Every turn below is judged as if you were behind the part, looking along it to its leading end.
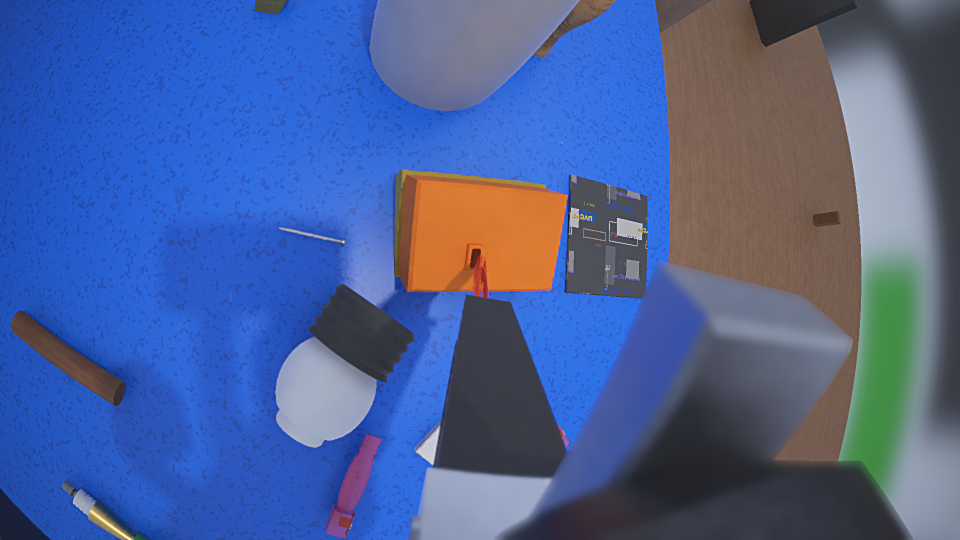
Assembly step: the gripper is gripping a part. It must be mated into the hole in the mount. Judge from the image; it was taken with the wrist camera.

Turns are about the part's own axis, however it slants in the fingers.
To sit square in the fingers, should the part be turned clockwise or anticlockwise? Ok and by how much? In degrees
anticlockwise, 7°
